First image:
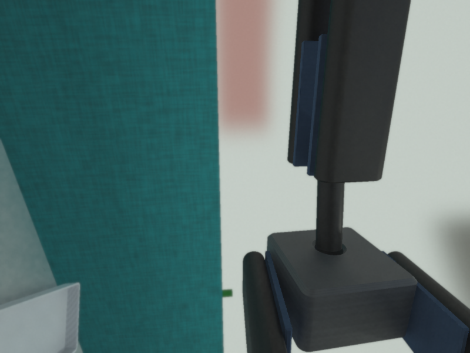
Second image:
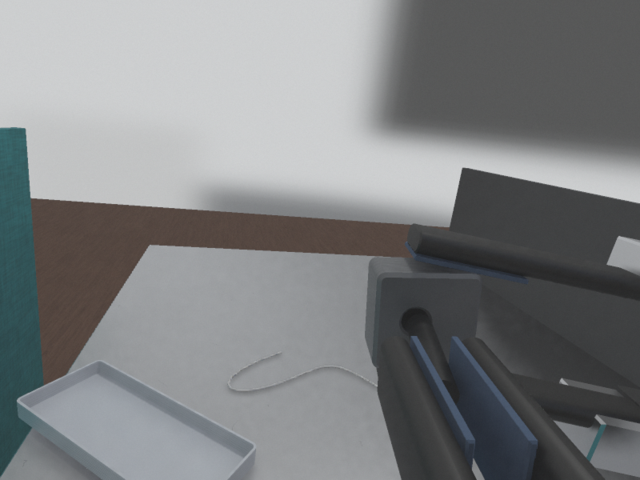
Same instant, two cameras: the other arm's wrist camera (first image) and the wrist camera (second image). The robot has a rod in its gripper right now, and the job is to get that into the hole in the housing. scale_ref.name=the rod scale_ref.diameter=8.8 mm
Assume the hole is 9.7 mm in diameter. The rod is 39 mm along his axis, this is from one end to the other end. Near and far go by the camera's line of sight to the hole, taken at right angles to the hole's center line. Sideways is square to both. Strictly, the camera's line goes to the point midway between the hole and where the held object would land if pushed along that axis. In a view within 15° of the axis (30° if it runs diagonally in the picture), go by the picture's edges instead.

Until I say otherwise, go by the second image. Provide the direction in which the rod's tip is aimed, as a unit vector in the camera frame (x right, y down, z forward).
[0.12, -0.23, 0.97]

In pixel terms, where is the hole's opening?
(415, 322)

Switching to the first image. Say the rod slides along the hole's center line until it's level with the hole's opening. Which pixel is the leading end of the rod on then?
(328, 248)

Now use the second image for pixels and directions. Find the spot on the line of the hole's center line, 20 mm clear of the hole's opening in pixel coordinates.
(433, 351)

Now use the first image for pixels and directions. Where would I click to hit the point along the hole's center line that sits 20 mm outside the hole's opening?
(335, 193)

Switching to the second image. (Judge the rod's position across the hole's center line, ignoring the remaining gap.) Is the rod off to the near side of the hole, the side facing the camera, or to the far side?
far

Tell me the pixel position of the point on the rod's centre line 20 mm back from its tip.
(429, 355)

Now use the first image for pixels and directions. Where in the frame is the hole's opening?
(329, 246)

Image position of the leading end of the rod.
(328, 246)

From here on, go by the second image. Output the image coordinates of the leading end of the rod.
(419, 325)

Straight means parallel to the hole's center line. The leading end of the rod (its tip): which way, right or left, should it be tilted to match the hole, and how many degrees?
Left, 6°

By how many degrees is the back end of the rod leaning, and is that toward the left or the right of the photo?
6°, toward the left.

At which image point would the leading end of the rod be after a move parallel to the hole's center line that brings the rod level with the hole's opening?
(418, 324)

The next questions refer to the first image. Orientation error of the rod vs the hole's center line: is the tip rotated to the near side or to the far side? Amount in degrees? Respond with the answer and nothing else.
Near side, 6 degrees

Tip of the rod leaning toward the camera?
Yes
